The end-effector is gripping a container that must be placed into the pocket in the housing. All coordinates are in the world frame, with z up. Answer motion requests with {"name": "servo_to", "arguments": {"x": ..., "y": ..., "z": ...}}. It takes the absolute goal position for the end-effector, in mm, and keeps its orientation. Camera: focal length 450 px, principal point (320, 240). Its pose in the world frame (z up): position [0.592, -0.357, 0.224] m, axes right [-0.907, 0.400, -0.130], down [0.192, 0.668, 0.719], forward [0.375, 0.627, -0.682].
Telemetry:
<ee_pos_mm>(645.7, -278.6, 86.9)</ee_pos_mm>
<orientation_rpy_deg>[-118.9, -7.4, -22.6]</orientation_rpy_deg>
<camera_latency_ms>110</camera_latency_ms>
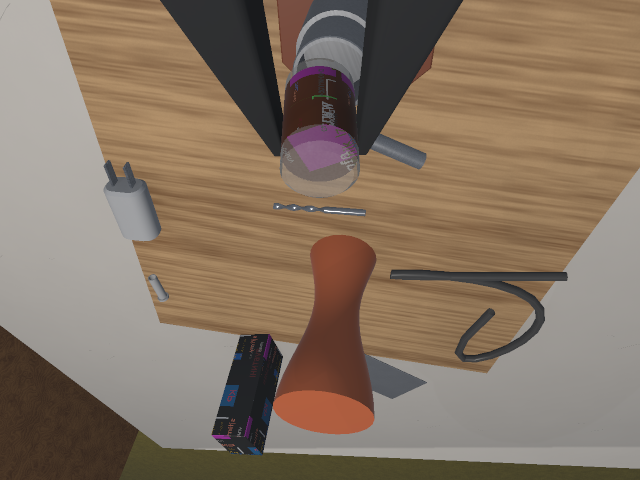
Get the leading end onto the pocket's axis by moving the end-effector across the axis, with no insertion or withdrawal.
{"name": "servo_to", "arguments": {"x": 644.1, "y": -274.6, "z": 86.9}}
